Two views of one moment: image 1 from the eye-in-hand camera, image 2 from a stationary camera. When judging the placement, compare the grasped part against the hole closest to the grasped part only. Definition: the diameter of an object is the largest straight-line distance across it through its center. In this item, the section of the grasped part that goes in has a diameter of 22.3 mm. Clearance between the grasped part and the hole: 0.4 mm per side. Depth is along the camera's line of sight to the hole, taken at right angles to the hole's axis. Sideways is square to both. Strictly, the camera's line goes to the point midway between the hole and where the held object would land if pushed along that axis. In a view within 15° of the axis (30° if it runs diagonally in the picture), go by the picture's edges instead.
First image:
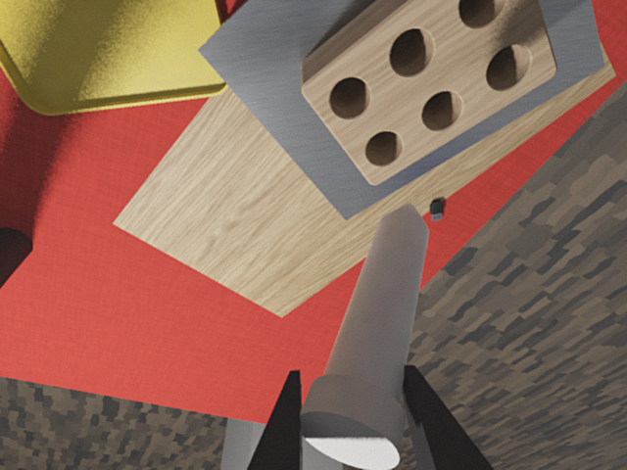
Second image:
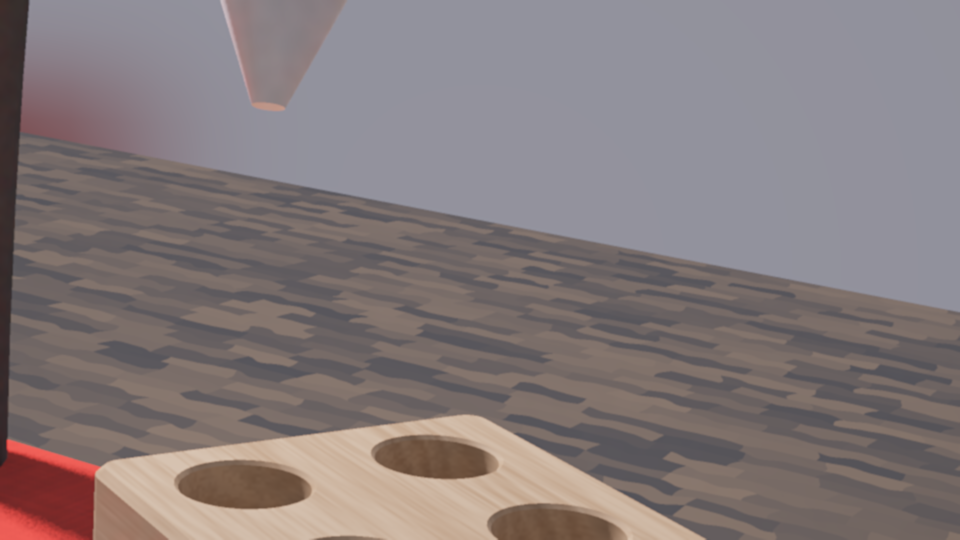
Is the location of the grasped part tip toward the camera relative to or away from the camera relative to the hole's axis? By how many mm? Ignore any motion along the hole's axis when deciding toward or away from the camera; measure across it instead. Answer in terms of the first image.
Toward, 0.9 mm
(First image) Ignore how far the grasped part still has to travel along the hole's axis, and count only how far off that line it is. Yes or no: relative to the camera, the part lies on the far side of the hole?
No
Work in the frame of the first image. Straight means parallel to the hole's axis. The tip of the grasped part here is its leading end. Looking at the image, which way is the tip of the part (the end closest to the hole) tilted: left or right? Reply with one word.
right
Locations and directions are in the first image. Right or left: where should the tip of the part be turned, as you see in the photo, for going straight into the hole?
left
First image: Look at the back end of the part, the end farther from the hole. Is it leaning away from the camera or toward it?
Toward it
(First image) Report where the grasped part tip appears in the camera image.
(409, 208)
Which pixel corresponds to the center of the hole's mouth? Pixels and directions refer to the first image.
(384, 149)
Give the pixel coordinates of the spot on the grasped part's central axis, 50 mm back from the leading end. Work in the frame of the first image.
(390, 278)
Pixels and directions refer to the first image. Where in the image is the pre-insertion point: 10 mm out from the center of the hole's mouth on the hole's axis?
(387, 156)
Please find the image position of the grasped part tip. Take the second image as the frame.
(268, 106)
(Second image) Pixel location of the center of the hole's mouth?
(245, 483)
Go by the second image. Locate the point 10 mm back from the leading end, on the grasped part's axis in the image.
(275, 47)
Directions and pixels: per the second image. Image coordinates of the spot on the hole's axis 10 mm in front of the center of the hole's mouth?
(248, 428)
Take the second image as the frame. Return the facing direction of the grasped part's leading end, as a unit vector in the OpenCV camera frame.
[-0.10, 0.98, -0.14]
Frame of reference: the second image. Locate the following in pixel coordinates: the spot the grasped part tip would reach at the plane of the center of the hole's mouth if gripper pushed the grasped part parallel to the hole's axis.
(250, 483)
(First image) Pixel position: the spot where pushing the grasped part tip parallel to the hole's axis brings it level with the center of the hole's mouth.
(383, 148)
